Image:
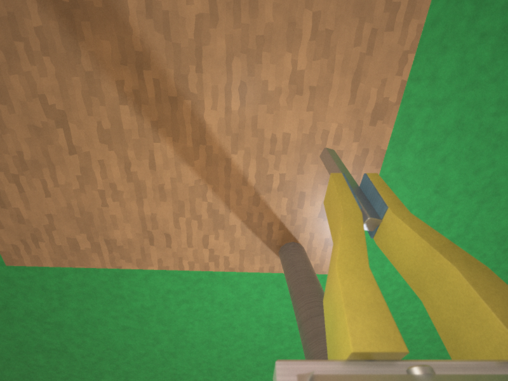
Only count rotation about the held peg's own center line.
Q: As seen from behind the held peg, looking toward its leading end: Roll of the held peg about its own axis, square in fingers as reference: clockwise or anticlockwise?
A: clockwise
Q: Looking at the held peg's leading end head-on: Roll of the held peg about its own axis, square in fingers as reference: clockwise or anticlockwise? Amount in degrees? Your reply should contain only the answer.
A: 19° anticlockwise
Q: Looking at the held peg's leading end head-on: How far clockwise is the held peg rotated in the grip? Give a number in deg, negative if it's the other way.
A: -19
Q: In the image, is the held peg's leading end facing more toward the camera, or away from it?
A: away
